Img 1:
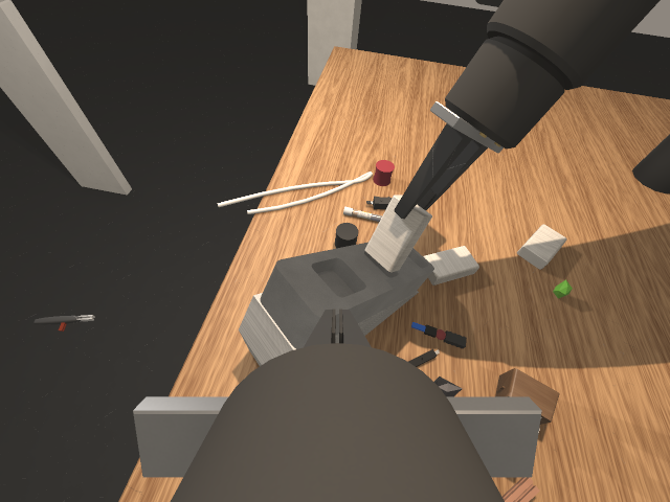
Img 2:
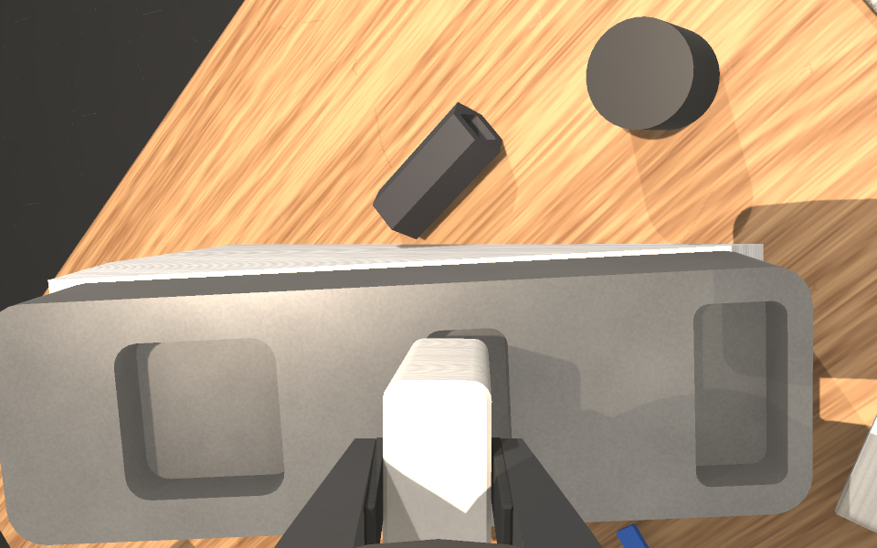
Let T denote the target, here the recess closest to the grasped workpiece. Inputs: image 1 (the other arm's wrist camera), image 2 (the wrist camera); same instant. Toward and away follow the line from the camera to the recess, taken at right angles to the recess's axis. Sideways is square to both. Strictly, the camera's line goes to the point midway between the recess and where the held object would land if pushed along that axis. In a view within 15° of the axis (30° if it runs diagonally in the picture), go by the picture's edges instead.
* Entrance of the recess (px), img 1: [381, 263]
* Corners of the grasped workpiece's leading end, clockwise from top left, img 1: [364, 250], [374, 248], [399, 269], [389, 272]
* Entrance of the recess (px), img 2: [468, 407]
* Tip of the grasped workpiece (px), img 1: [381, 260]
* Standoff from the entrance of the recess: 5.0 mm
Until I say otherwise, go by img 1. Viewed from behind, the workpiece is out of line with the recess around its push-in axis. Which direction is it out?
Clockwise
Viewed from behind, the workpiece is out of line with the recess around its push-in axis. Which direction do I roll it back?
Counterclockwise
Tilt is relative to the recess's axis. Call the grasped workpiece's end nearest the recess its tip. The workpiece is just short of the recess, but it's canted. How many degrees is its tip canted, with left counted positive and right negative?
-5°
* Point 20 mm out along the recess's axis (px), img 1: [392, 246]
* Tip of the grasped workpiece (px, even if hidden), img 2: [449, 415]
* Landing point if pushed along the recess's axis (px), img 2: [449, 409]
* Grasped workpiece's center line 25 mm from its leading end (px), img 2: [444, 441]
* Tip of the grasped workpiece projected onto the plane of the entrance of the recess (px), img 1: [378, 264]
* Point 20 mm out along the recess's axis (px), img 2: [469, 434]
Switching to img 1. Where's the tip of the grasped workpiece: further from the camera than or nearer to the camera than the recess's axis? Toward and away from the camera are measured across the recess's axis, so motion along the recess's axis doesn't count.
Nearer
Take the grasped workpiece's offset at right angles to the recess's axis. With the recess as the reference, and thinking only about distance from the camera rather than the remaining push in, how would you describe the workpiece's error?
Closer to the camera than the target
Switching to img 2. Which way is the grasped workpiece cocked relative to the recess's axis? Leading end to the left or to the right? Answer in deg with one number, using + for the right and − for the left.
1
